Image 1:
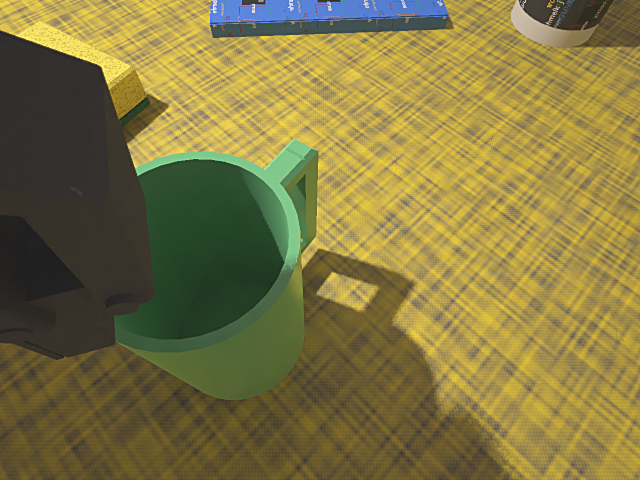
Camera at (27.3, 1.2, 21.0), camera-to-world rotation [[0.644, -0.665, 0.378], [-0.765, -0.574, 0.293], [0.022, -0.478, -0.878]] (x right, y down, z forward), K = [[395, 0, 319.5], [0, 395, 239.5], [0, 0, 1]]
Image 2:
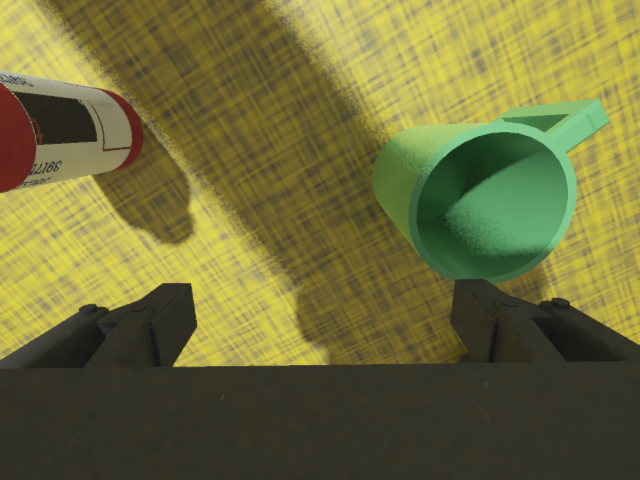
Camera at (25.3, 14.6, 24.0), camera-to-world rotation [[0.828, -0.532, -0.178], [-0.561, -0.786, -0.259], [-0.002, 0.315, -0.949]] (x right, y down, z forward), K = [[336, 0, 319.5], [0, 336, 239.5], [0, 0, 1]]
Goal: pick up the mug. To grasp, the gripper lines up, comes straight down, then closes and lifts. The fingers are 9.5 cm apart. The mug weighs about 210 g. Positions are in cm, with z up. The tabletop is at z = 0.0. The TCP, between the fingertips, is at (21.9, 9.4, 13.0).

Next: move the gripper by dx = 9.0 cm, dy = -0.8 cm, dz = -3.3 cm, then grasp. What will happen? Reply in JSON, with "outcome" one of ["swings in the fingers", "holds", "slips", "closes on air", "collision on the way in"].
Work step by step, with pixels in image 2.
Open fingertips: (396, 174) and (622, 171)
Their height above the table: 9.6 cm
Way in: clear.
The fingers overlap it by 0.7 cm from their tips.
Width at the pads: 6.7 cm
Once gripped, the pads press on it about 10° from head-on.
Weight: about 210 g
Center of mass: (453, 180), 1.3 cm horizontally from the middle of where it's gripped
The pads can hold that.
Answer: {"outcome": "holds"}
